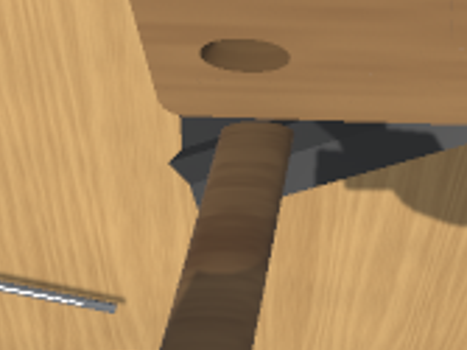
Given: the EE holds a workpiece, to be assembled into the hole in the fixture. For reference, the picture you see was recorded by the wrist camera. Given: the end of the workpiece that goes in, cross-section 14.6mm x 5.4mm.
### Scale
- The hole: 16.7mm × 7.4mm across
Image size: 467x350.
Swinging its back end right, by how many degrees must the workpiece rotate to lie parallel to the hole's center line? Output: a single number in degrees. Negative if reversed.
2
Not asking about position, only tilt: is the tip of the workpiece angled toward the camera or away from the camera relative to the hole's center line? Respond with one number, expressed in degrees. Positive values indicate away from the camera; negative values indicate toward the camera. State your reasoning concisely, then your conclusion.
If it were straight, the workpiece would be seen about 44° from end-on
It's seen about 36° from end-on
Its back end leans 44 - 36 = 8° toward the camera, so its tip points away from the camera
Answer: 8
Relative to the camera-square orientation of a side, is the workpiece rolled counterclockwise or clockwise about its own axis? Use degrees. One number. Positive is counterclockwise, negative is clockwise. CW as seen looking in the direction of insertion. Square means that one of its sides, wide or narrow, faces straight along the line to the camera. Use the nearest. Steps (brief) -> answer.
Across its tip, its midline runs from (222, 133) to (293, 133)
Square to the camera, that would run from (222, 123) to (292, 143)
So it's rolled about 19° counterclockwise
Answer: 19
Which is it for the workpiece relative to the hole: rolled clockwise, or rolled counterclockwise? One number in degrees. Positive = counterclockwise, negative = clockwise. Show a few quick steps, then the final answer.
Across its tip, its midline runs from (222, 133) to (293, 133)
Matched to the hole, that would run from (222, 132) to (293, 134)
So it's rolled about 1° counterclockwise
Answer: 1
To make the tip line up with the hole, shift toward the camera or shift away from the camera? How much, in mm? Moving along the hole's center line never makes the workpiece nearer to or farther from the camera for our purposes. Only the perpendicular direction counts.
Toward, 16.2 mm
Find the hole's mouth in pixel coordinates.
(244, 55)
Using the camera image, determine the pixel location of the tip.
(257, 133)
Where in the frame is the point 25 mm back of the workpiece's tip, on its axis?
(238, 214)
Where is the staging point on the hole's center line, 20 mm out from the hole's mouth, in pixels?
(228, 132)
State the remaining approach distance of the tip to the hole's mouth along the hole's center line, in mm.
1.8 mm
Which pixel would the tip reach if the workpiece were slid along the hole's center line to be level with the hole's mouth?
(258, 126)
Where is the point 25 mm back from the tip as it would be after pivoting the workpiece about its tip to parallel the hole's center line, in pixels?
(239, 229)
